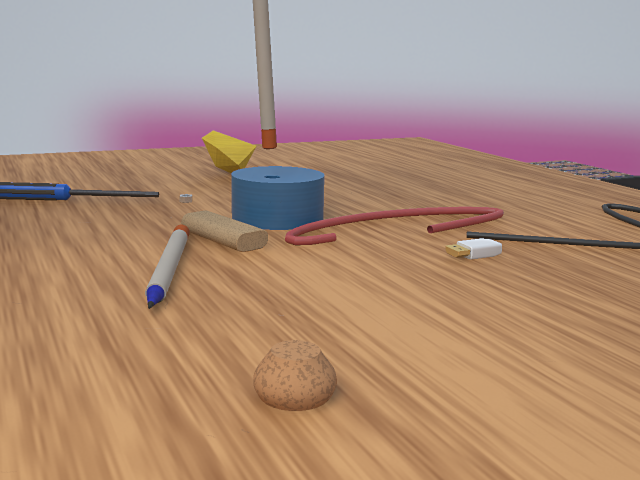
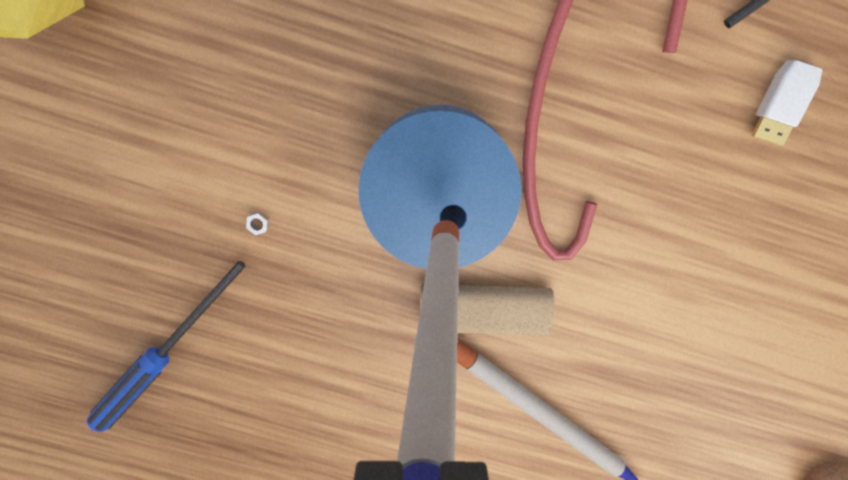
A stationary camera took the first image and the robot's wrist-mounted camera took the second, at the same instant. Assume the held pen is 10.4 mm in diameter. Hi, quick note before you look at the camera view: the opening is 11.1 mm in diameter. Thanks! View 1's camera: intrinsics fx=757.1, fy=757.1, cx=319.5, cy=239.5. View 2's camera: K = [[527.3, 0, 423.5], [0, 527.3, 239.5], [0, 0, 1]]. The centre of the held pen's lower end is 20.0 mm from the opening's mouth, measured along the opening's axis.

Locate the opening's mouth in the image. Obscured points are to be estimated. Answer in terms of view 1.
[272, 176]
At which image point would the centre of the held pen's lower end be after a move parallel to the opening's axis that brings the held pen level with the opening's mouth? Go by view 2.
[445, 217]
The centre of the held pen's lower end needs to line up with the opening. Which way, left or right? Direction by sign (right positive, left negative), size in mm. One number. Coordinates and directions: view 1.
2
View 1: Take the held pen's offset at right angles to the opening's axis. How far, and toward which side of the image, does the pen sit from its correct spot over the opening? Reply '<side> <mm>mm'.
left 2mm
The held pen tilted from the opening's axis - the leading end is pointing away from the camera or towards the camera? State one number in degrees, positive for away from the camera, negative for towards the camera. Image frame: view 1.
0
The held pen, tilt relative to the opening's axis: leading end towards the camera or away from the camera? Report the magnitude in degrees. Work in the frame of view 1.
0°
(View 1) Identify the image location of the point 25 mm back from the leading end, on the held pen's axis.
[267, 112]
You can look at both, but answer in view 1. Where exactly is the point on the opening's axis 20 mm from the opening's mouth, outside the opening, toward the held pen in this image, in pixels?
[272, 148]
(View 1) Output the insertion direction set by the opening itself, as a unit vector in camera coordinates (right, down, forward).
[-0.02, 0.96, 0.26]
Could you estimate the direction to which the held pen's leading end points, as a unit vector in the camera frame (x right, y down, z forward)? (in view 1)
[0.05, 0.96, 0.27]
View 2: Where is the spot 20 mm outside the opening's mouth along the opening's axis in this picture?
[454, 232]
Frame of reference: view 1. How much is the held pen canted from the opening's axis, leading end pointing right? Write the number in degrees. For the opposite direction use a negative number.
4
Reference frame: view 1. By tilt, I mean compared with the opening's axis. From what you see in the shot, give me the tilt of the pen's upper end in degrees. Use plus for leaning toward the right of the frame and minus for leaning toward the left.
-4°
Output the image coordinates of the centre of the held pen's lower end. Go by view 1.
[269, 148]
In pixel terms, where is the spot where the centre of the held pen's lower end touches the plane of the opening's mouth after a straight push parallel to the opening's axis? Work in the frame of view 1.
[269, 176]
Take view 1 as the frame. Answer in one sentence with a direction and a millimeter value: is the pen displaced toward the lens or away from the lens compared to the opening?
It is displaced 2 mm away from the lens.
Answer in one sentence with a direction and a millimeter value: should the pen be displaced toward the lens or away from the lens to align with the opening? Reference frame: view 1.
It should be displaced 2 mm toward the lens.
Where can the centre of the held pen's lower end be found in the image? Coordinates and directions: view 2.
[445, 232]
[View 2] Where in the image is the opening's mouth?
[453, 217]
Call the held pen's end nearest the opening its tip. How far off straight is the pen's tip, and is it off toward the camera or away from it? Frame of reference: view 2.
3°, toward the camera
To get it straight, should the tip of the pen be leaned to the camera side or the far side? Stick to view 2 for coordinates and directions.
Lean it 3° to the far side.
